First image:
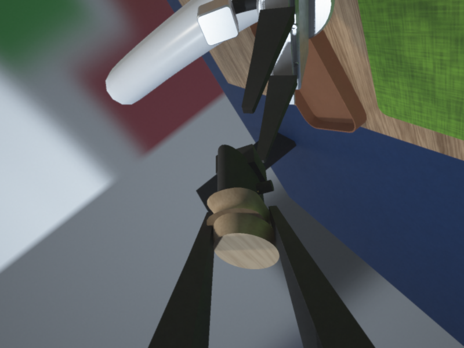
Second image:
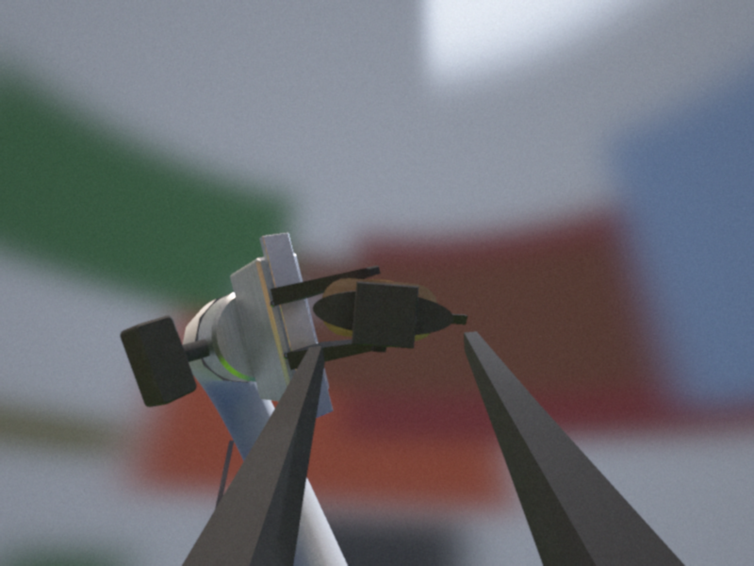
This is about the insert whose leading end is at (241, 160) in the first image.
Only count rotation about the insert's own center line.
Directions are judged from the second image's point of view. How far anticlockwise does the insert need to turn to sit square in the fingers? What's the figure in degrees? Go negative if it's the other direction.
19
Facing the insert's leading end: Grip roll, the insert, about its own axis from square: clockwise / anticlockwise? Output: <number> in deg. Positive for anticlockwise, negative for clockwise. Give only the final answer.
-19
